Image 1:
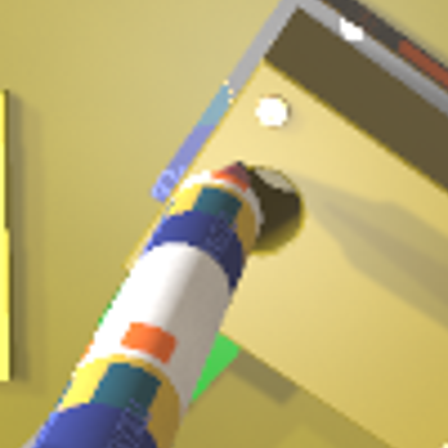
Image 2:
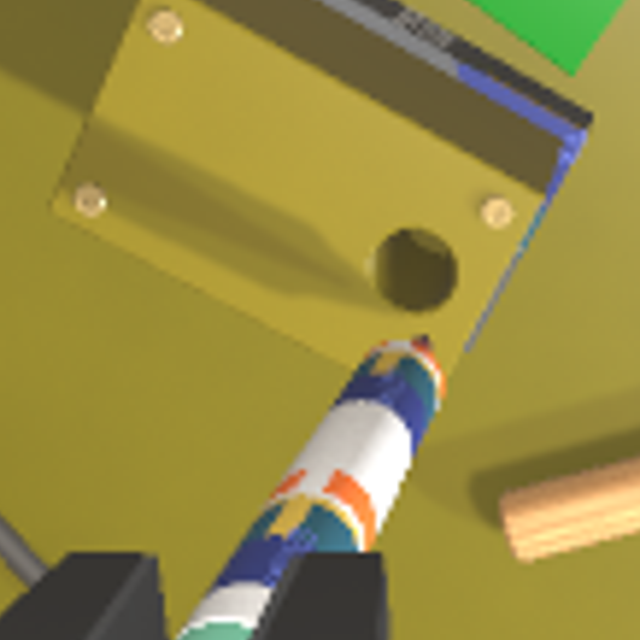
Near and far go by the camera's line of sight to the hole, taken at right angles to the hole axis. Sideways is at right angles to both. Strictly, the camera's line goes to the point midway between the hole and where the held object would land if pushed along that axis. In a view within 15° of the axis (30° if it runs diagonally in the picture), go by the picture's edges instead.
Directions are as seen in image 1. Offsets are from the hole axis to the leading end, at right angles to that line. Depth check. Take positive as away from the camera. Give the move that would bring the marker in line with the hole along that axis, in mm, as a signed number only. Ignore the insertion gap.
+7.3

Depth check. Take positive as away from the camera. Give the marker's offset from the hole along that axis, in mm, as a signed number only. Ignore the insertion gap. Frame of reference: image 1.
-7.3

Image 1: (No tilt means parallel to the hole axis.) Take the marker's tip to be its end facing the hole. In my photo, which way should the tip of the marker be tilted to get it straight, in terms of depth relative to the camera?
Away from the camera

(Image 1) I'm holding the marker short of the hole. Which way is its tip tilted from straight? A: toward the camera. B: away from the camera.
A

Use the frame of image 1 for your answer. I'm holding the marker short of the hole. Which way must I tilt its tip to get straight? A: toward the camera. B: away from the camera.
B

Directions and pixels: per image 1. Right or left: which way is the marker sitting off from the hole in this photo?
left

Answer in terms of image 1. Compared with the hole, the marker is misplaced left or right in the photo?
Left

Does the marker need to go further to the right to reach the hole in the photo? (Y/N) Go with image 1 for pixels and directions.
Y
